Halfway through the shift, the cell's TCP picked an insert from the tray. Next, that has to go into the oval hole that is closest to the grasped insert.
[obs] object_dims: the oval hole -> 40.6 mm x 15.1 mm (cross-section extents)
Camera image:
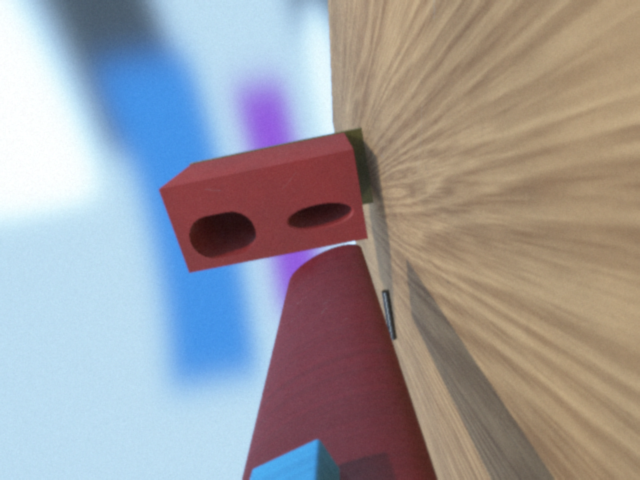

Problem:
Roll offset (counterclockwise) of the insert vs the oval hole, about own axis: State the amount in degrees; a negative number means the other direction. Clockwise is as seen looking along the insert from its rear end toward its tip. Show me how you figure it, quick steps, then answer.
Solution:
Across its tip, its midline runs from x=290, y=285 to x=360, y=248
Matched to the oval hole, that would run from x=286, y=274 to x=364, y=259
So it's rolled about 18° counterclockwise
Answer: 18
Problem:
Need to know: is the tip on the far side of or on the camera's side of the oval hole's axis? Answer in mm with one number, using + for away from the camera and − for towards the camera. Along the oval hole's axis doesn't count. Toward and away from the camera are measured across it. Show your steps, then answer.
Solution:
Tip at x=325, y=267, oval hole at x=320, y=216
Gap along the axis ≈ 59.3 mm
Pushed straight in, it lands at x=321, y=223
Its miss has a component of 7.5 px away from the camera
Scale that way ≈ 1.5 px/mm
Offset = 7.5 / 1.5 = 5.0 mm
Answer: 5.0
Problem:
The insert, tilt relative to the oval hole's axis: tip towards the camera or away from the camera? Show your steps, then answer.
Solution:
If it were straight, the insert would be seen about 27° from end-on
It's seen about 19° from end-on
Its rear end leans 27 - 19 = 8° towards the camera, so its tip points away from the camera
Answer: away
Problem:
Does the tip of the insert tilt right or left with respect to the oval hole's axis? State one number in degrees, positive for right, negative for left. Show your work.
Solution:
Tip at x=325, y=267
50 mm back along its center line: x=325, y=312
If it were straight, that would be at x=329, y=329
The difference has a component of 3.2 px left
At about 2.73 px/mm, that's 3.2 / 2.73 = 1.2 mm
Its rear end leans asin(1.2 / 50) = 1° that way, so its tip points right
Answer: 1
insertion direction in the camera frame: [-0.02, -0.37, 0.93]
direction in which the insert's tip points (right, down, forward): [0.02, -0.24, 0.97]
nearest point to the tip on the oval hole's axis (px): x=323, y=258
